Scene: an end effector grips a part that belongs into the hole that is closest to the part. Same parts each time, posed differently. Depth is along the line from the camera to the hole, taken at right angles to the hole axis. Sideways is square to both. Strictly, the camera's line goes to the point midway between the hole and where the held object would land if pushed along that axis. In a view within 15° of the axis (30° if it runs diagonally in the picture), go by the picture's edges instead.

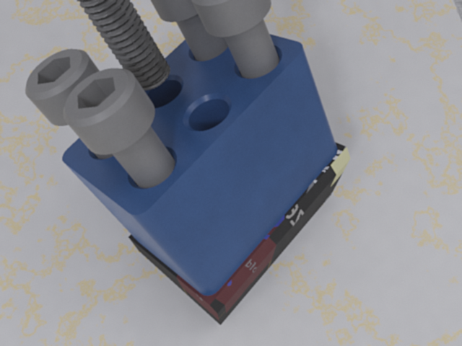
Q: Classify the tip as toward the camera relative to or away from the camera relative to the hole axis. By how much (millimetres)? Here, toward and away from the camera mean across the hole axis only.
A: 0 mm
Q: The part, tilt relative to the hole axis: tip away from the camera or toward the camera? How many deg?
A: 0.0 degrees
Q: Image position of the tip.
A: (153, 77)
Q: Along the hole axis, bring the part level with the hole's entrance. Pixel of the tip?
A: (161, 91)

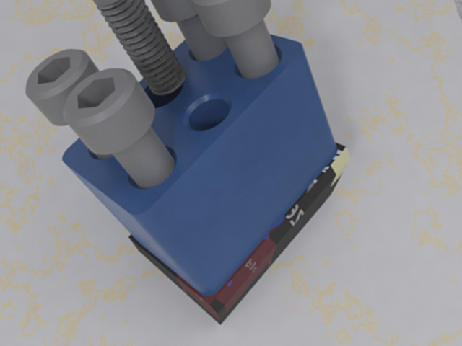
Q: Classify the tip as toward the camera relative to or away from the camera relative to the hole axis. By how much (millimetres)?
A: 3 mm away
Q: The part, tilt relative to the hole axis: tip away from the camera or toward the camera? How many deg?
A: 0.0 degrees
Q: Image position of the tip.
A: (168, 82)
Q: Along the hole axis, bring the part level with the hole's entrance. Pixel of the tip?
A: (168, 82)

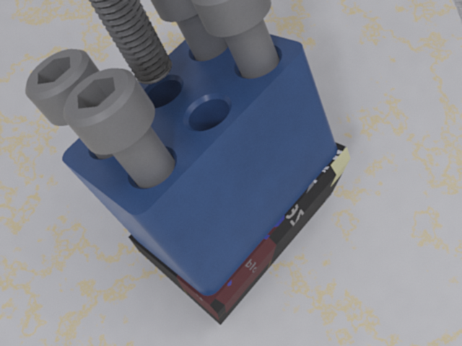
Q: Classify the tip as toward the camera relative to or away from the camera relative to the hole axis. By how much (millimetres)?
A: 5 mm away
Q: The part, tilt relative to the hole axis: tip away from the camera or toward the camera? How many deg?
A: 3.3 degrees away
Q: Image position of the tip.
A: (154, 71)
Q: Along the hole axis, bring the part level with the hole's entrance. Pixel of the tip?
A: (162, 84)

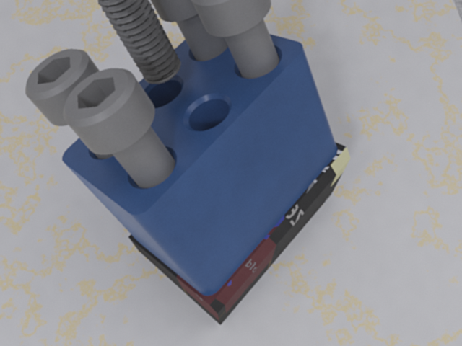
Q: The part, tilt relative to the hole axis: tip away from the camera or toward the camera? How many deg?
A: 3.1 degrees away
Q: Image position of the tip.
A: (162, 70)
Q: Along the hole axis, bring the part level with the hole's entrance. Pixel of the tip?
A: (172, 87)

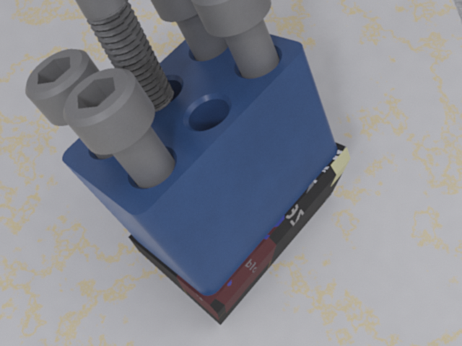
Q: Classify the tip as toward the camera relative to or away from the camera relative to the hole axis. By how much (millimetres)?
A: 5 mm toward
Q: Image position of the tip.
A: (155, 99)
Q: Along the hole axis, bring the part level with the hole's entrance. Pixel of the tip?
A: (156, 101)

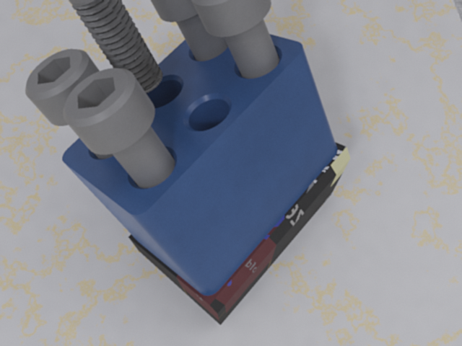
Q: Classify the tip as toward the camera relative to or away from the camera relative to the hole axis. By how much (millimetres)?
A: 6 mm away
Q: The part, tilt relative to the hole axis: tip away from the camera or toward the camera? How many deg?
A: 3.3 degrees away
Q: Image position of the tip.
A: (145, 81)
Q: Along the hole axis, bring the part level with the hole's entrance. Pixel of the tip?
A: (151, 90)

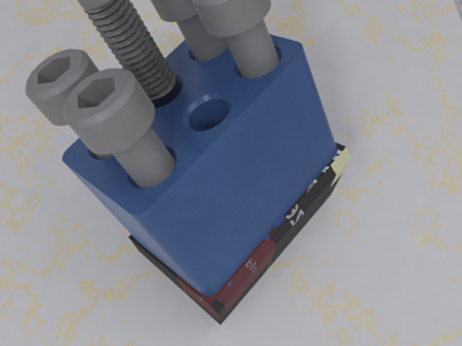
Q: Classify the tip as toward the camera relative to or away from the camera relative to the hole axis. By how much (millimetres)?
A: 0 mm
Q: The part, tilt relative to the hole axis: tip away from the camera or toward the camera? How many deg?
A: 0.0 degrees
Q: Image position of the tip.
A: (158, 86)
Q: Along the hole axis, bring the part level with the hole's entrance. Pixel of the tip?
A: (161, 91)

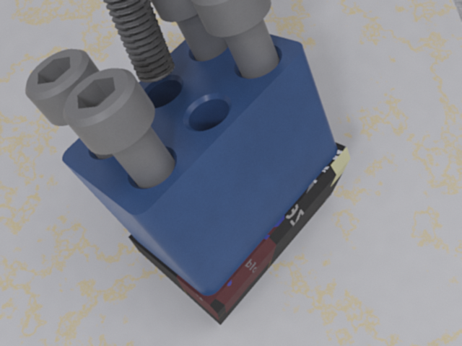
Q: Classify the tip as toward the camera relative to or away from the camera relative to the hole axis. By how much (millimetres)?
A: 4 mm away
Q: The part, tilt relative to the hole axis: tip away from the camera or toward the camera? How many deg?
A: 4.1 degrees toward
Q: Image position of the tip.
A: (156, 72)
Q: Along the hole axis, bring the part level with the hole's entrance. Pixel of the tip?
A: (164, 84)
